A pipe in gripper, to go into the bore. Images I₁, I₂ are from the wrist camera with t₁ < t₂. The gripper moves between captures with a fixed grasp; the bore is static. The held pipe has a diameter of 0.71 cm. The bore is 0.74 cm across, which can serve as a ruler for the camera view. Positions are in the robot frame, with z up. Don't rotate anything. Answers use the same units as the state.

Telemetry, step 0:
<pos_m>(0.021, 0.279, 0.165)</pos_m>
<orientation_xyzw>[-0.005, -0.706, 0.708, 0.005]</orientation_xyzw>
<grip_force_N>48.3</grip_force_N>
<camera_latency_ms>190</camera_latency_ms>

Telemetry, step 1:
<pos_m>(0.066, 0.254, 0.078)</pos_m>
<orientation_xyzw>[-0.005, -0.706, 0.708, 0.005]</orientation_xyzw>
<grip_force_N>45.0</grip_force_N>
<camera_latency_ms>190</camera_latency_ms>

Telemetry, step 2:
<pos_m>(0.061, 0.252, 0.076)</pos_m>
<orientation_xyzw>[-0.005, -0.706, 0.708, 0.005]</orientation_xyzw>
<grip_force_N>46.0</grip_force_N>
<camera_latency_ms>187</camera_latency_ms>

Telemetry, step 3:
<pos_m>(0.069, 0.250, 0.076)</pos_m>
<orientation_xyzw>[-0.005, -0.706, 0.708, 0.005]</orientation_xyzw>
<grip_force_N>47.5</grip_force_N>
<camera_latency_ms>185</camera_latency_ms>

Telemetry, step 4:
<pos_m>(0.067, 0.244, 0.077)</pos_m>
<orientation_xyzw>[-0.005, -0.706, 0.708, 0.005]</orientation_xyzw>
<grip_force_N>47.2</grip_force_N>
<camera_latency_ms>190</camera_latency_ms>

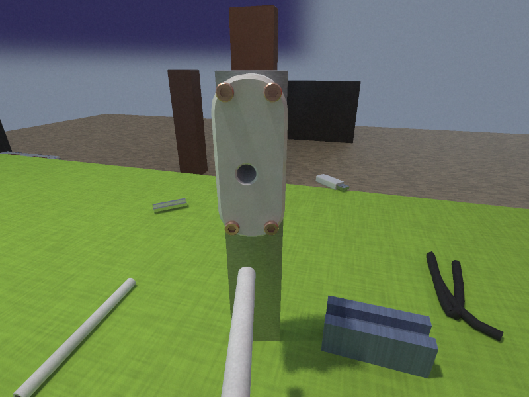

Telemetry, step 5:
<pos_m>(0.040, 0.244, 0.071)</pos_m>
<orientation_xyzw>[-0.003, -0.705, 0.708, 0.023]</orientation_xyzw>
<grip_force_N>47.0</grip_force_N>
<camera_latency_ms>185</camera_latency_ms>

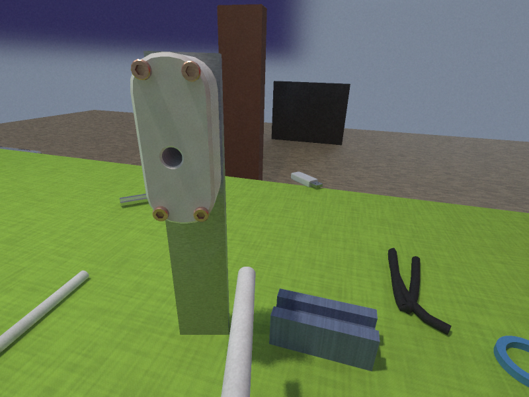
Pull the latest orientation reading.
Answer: [-0.003, -0.705, 0.708, 0.023]
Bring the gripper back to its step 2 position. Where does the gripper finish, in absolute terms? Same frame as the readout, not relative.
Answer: (0.061, 0.252, 0.076)
